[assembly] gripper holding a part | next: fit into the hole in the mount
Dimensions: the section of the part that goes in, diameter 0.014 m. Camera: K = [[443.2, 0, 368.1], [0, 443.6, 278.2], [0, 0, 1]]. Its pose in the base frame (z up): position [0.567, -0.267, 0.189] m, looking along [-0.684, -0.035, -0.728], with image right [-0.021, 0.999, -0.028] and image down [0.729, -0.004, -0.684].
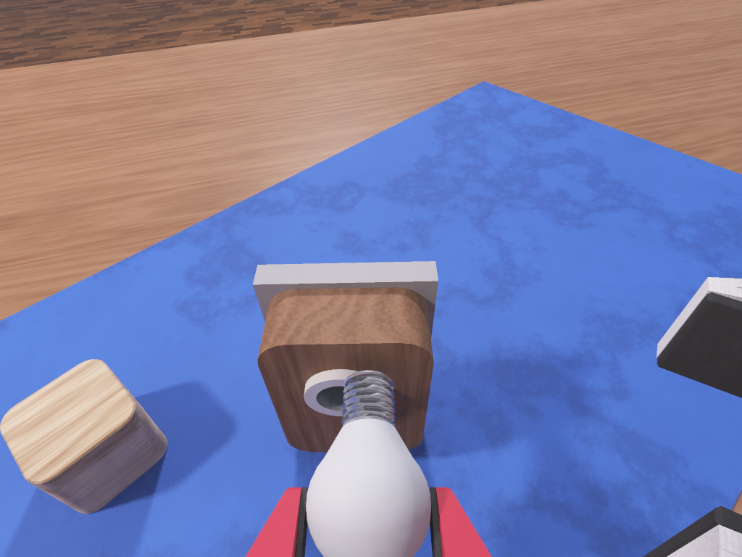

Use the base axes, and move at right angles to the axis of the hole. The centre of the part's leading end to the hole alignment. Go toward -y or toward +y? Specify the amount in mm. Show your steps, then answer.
Move to the right ≈ -7.6 mm, along [-0.02, 1.00, -0.06]
Move further from the camera ≈ 13.6 mm, along [0.00, -0.06, -1.00]
y: -7.6 × 1.0 + 13.6 × -0.06 = -8.4 mm
So: -y, 8.4 mm
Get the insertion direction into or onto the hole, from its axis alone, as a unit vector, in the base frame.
[-1.00, -0.02, 0.00]
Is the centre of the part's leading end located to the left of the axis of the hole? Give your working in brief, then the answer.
Leading end at (368, 382), hole at (341, 399)
Gap along the axis ≈ 2.1 mm
Pushed straight in, it lands at (368, 375)
Its miss has a component of 26.0 px to the right
Scale that way ≈ 3.45 px/mm
Offset = 26.0 / 3.45 = 7.5 mm
So: No
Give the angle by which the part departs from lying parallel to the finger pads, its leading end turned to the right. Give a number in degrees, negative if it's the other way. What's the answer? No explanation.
0
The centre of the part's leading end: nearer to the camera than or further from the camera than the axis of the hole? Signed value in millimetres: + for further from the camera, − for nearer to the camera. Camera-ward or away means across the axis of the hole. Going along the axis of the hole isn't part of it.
-13.6
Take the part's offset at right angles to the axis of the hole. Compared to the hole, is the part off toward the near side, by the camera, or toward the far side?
Toward the near side, 13.6 mm.
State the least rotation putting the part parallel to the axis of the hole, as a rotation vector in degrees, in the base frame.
[0, 0, 0]
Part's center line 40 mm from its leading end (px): (368, 548)
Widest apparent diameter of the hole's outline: 51 px
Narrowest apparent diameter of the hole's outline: 25 px
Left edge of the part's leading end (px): (344, 382)
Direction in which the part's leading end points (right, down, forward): [0.00, -0.73, 0.68]
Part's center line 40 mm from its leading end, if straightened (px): (368, 548)
